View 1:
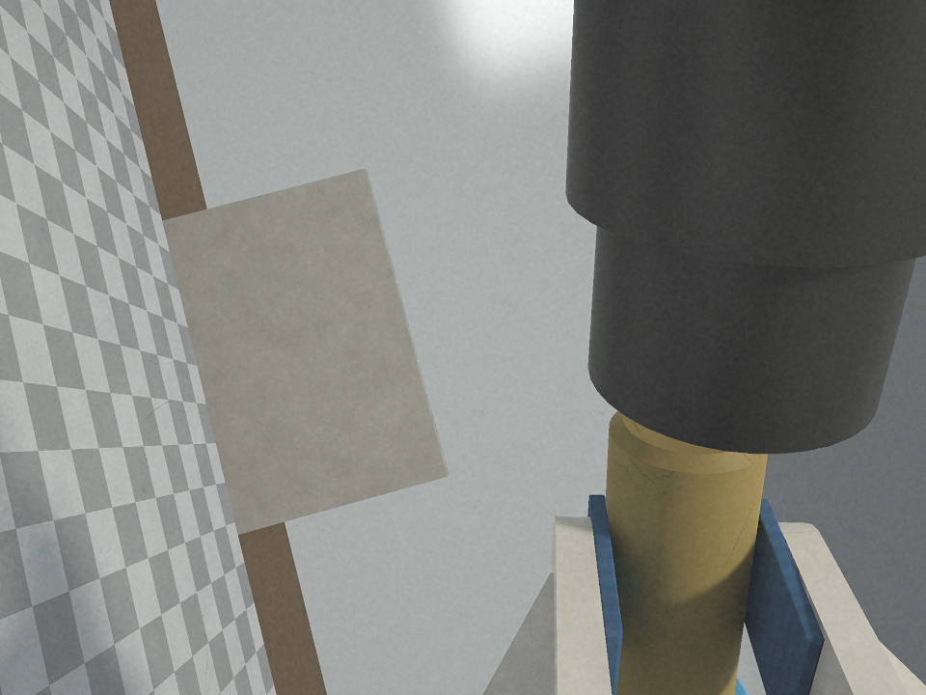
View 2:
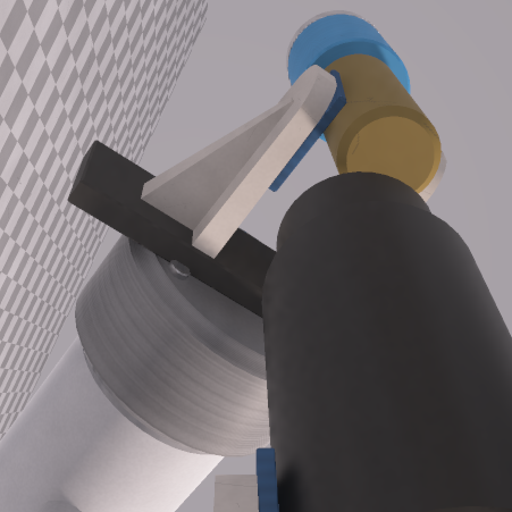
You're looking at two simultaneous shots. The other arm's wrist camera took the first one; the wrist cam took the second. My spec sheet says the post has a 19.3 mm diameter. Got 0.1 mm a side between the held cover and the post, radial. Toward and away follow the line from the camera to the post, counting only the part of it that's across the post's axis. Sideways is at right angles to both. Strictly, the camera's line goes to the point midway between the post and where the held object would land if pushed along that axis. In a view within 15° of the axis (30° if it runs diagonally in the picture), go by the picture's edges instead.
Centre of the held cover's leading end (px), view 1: (726, 376)
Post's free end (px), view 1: (688, 420)
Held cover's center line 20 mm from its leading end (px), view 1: (756, 185)
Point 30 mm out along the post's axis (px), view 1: (710, 179)
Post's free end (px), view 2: (390, 159)
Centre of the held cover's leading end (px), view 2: (355, 244)
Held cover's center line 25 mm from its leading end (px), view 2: (375, 318)
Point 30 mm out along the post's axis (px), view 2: (424, 220)
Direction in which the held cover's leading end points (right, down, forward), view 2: [0.03, -0.47, 0.88]
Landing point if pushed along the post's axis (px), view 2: (346, 217)
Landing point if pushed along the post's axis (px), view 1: (714, 481)
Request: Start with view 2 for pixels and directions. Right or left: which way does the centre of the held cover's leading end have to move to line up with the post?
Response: Right
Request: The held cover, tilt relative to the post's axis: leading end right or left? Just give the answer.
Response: Right
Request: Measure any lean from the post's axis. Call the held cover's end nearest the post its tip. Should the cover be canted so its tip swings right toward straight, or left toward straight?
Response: Left
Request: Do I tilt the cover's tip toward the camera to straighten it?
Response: No.
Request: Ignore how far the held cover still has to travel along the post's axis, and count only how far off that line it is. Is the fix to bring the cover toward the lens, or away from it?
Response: Toward the lens, 7 mm.
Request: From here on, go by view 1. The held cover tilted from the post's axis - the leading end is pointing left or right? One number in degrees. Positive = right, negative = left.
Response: -2
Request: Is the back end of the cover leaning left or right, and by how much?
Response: Right, 2°
